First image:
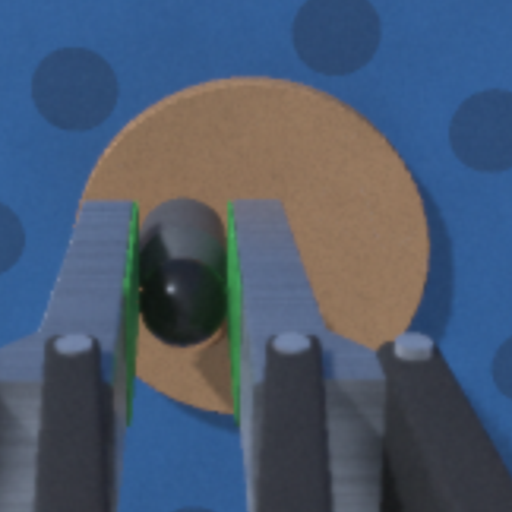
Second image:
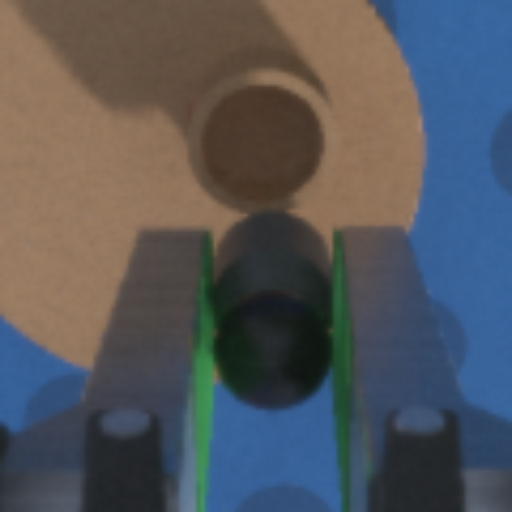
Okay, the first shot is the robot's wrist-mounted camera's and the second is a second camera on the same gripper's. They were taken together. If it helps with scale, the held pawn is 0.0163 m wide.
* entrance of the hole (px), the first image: (189,312)
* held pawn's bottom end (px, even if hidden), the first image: (182,238)
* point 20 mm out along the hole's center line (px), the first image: (186,361)
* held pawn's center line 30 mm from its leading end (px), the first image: (183,307)
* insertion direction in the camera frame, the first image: [0.03, -0.27, 0.96]
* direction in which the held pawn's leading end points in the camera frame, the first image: [-0.01, -0.27, 0.96]
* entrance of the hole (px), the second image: (262,143)
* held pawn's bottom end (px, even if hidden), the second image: (272,265)
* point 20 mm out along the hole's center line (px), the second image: (267,190)
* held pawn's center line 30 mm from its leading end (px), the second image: (272,357)
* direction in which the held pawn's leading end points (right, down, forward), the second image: [-0.01, -0.27, 0.96]
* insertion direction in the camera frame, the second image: [-0.05, -0.27, 0.96]
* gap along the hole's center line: 3.2 mm
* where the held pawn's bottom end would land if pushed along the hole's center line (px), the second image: (271,257)
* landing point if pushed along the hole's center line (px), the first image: (183,231)

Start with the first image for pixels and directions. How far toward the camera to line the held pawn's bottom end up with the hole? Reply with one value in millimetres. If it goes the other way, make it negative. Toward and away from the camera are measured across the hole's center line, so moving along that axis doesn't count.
-16.4

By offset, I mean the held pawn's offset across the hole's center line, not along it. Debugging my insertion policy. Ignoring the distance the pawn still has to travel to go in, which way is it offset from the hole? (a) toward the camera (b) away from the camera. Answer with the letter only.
a
